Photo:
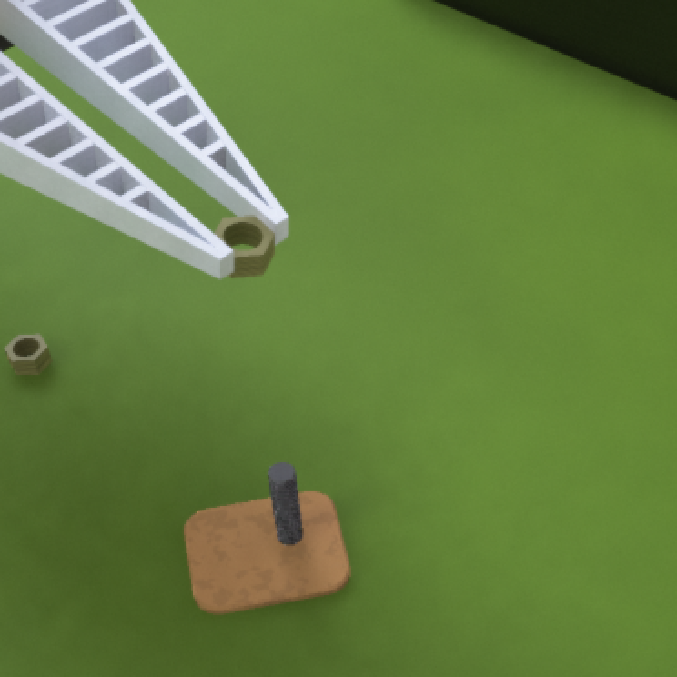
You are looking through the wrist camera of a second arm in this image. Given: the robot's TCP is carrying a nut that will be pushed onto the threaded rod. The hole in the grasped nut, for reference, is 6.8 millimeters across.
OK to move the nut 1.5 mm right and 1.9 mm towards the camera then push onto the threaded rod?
Not yet. Swing the nut's rear end 6° left and 7° away from the camera, pivoting on its lower end. Then make that move, and push it straight on.
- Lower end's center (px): (243, 258)
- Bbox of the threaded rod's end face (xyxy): [267, 461, 295, 482]
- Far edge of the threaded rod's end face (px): (280, 461)
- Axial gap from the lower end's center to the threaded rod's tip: 53.2 mm
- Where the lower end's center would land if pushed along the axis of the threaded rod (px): (273, 466)
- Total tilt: 9°
